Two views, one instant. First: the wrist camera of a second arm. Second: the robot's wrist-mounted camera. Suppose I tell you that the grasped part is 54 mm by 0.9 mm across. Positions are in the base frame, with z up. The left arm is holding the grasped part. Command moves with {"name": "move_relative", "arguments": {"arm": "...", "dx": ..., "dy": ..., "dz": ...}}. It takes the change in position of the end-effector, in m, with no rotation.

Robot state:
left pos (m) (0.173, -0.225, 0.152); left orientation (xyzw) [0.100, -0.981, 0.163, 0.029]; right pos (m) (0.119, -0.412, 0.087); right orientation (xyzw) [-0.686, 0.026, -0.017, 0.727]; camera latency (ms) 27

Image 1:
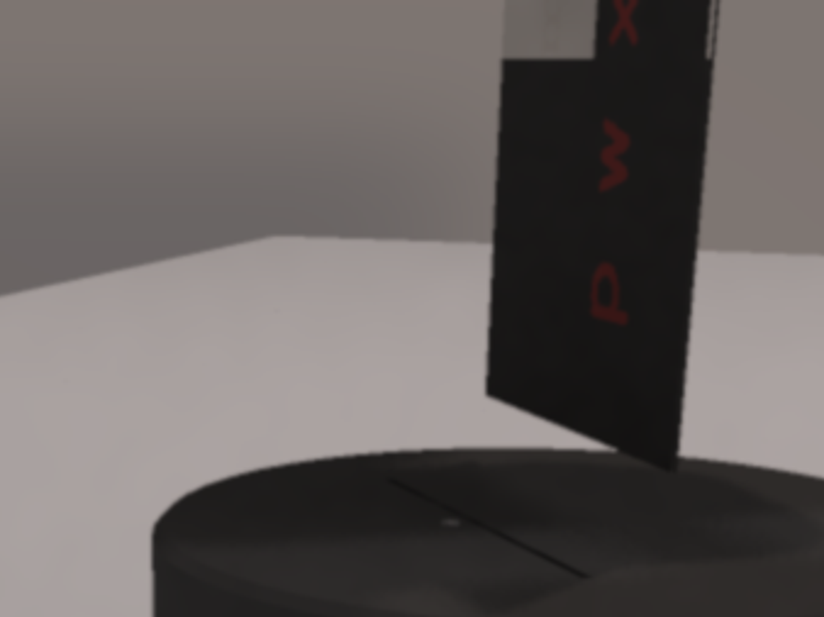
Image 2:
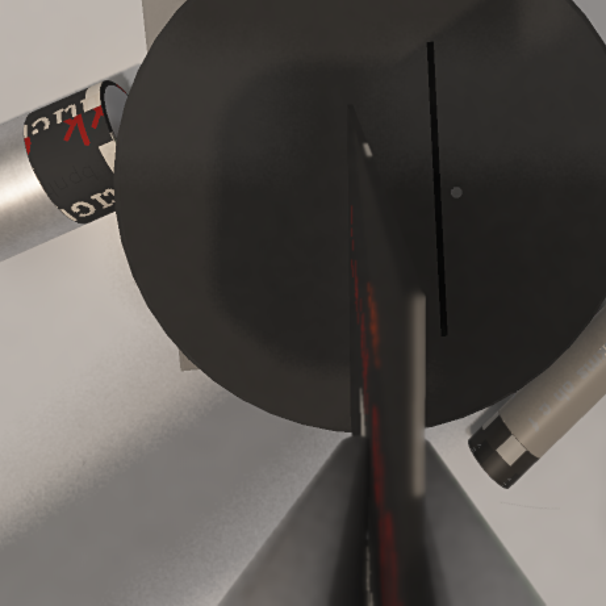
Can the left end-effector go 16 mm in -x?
{"name": "move_relative", "arguments": {"arm": "left", "dx": -0.016, "dy": 0.000, "dz": 0.000}}
